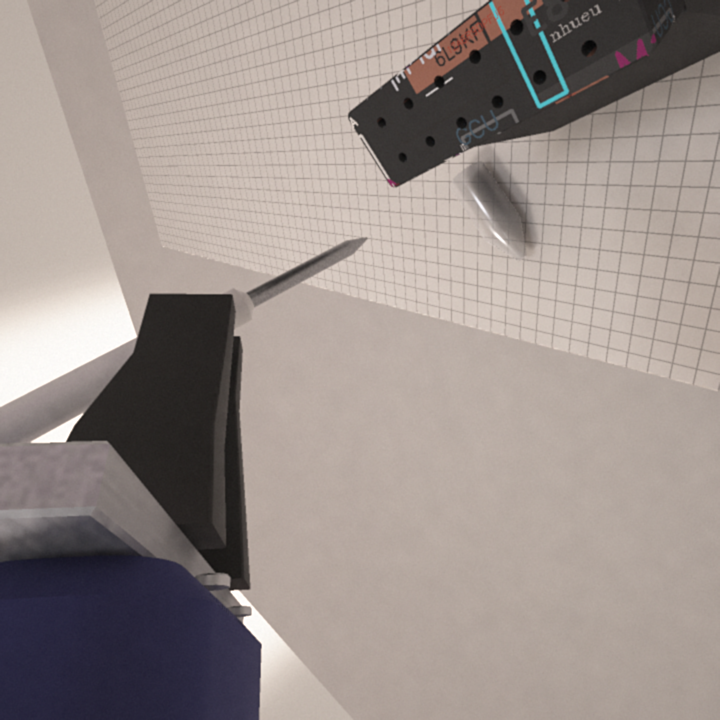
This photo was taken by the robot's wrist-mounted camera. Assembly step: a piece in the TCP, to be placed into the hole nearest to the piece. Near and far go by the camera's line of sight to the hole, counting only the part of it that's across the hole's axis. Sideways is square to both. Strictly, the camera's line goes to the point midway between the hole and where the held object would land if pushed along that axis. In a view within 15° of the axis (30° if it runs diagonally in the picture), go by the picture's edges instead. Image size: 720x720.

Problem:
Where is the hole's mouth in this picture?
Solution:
(497, 101)
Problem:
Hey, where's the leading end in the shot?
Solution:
(367, 238)
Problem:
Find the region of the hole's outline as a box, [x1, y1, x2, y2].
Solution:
[491, 95, 503, 108]
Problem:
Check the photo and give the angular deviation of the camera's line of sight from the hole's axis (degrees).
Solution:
31
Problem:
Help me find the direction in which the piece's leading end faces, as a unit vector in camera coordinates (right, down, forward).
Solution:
[0.77, -0.50, 0.39]
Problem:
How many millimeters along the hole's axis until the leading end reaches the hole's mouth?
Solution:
84 mm
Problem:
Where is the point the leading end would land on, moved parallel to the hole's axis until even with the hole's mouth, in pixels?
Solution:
(500, 103)
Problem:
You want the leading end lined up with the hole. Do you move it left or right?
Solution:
left
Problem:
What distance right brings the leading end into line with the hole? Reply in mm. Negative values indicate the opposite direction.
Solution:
-1
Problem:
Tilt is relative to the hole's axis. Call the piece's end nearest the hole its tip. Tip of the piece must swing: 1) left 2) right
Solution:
1
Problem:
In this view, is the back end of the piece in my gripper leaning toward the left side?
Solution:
Yes
